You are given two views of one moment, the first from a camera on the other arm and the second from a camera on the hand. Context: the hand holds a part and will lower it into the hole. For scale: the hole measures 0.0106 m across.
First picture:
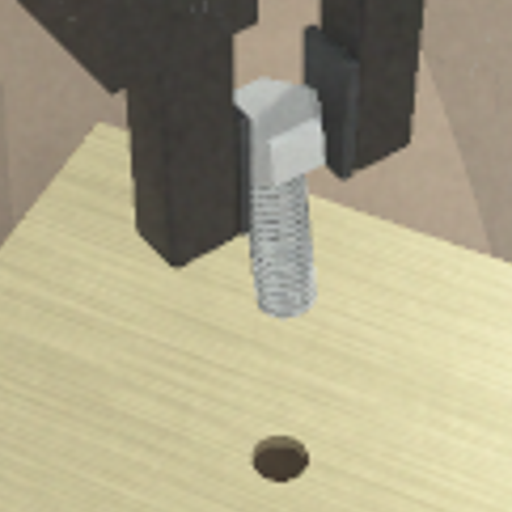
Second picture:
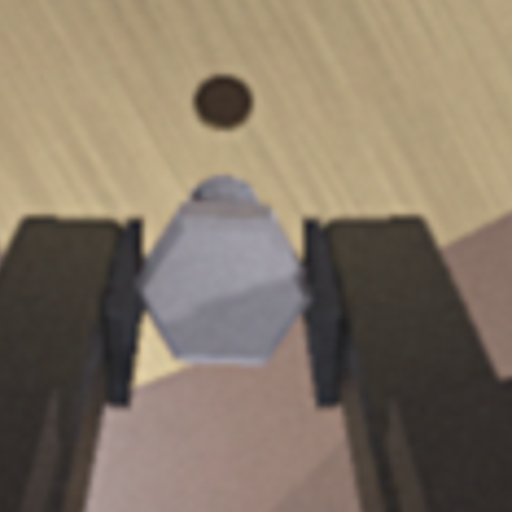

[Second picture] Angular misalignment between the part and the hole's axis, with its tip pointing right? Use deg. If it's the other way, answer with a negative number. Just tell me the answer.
0.0

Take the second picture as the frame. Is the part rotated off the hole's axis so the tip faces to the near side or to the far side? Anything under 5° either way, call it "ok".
Far side

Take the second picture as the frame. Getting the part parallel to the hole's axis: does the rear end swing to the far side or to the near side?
Far side
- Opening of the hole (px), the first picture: [280, 458]
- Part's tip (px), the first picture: [286, 299]
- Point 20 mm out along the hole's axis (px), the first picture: [281, 390]
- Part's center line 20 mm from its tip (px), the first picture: [275, 201]
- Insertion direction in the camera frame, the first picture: [0.01, 0.59, 0.81]
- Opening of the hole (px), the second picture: [223, 103]
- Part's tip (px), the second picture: [223, 209]
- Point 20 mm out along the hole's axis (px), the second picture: [223, 141]
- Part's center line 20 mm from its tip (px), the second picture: [223, 249]
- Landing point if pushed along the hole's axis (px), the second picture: [223, 108]
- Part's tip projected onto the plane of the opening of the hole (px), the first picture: [283, 462]
